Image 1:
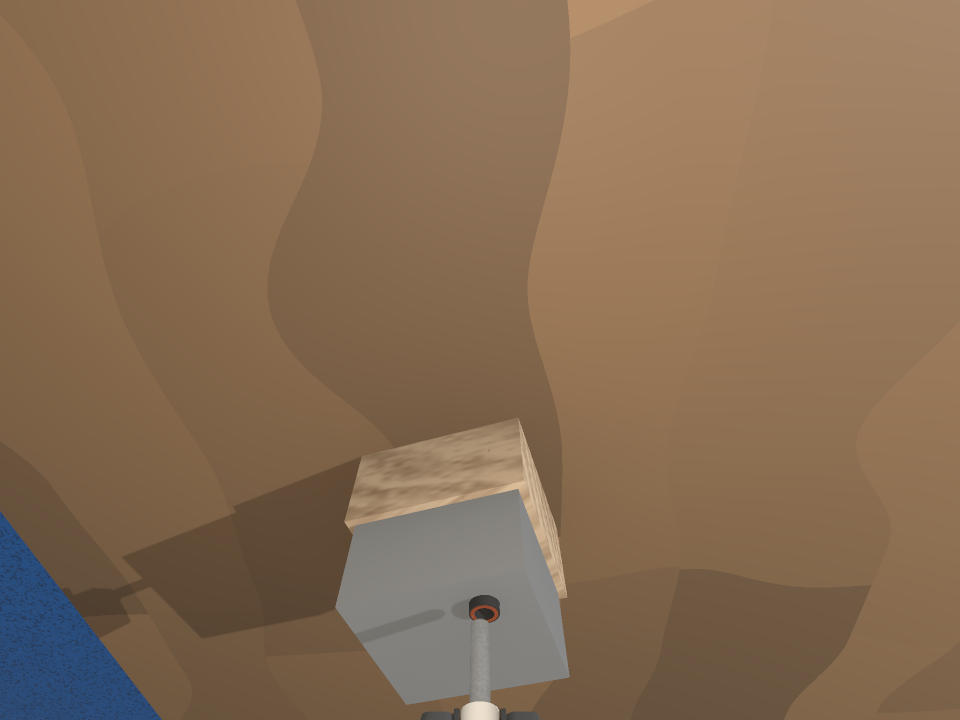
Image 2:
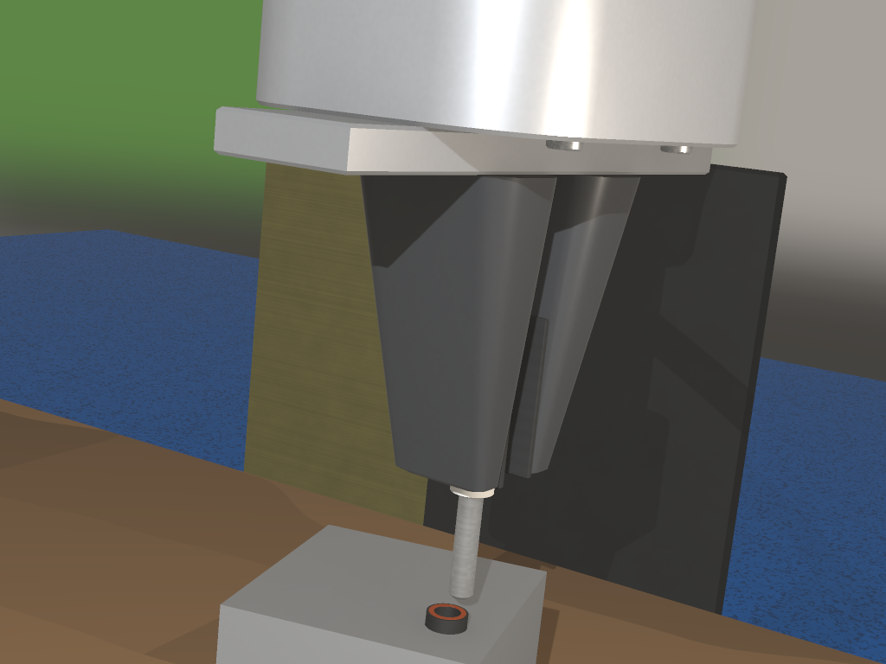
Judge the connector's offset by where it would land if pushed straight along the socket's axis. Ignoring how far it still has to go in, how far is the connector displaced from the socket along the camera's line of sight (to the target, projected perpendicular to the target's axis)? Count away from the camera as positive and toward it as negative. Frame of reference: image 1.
-1.6 mm
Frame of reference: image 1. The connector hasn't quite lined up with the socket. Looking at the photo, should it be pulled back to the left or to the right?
It should be pulled back to the right.
